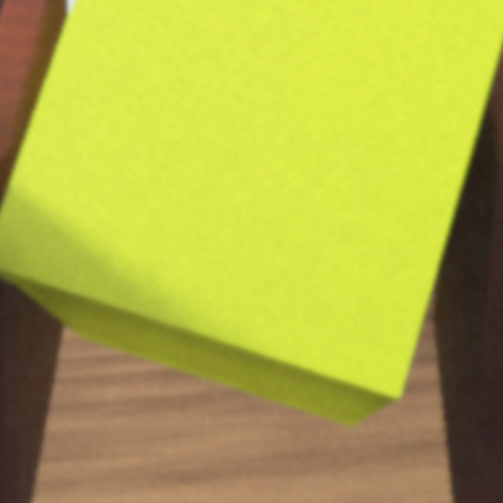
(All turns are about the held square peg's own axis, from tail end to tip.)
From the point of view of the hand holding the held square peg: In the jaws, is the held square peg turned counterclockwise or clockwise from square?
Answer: clockwise
